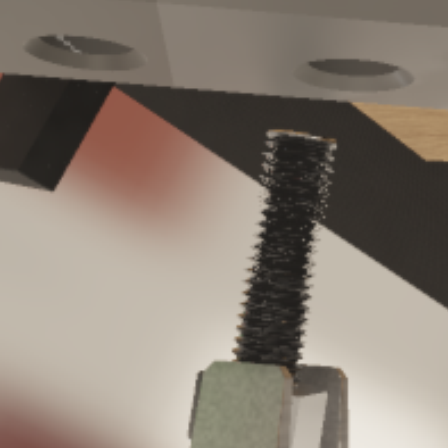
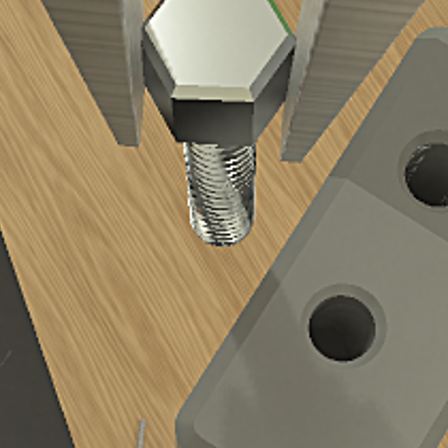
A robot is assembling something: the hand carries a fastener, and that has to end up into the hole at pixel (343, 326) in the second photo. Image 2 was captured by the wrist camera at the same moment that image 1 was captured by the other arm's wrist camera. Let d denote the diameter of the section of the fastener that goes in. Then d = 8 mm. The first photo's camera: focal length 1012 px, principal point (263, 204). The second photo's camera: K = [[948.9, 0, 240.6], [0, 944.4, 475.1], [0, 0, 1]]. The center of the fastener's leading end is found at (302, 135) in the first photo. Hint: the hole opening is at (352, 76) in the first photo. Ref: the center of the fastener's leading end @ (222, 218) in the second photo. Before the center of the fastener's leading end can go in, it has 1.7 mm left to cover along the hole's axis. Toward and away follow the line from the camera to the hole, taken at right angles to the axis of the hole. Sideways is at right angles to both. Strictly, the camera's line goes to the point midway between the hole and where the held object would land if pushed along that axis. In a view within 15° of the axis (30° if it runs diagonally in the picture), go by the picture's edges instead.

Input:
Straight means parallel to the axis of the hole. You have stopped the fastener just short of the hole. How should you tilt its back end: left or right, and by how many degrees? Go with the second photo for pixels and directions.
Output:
Right, 6°

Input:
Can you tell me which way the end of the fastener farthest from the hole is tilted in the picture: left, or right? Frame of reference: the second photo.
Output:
Left

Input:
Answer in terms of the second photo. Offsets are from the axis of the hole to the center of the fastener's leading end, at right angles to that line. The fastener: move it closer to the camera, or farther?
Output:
Closer

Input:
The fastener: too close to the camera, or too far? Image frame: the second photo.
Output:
Too far

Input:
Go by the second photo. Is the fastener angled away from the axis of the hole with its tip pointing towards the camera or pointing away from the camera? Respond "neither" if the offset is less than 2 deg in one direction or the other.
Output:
towards

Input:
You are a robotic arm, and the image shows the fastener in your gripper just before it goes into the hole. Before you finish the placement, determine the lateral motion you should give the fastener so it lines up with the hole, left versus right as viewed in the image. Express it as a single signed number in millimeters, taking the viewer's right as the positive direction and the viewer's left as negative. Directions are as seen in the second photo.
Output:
+18.9 mm

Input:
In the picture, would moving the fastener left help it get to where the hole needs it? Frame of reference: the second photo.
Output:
No
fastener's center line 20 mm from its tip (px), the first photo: (273, 317)
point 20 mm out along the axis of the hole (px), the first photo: (338, 298)
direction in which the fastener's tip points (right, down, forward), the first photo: [0.16, -0.99, 0.01]
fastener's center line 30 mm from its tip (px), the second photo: (217, 67)
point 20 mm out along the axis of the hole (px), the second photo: (376, 282)
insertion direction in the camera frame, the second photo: [-0.06, 0.07, 1.00]
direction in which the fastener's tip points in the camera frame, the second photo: [0.00, 0.21, 0.98]
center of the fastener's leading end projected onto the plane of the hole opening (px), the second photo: (222, 223)
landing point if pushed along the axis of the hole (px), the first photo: (303, 120)

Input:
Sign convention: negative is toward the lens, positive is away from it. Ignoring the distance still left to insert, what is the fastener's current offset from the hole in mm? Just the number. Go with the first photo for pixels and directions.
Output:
19.5

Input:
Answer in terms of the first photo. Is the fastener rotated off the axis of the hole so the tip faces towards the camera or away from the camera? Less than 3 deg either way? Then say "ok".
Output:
towards

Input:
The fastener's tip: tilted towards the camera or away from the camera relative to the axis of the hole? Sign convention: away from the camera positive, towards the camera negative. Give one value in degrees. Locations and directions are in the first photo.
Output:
-7
